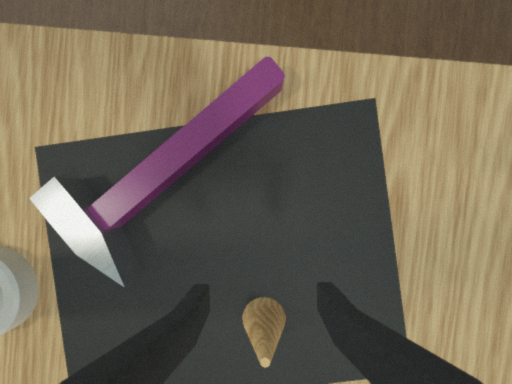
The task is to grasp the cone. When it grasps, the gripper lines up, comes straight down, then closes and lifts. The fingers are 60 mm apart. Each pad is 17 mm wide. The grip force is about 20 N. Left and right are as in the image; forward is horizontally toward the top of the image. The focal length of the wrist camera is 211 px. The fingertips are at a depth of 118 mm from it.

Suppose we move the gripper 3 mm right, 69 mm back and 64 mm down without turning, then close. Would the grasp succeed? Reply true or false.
true
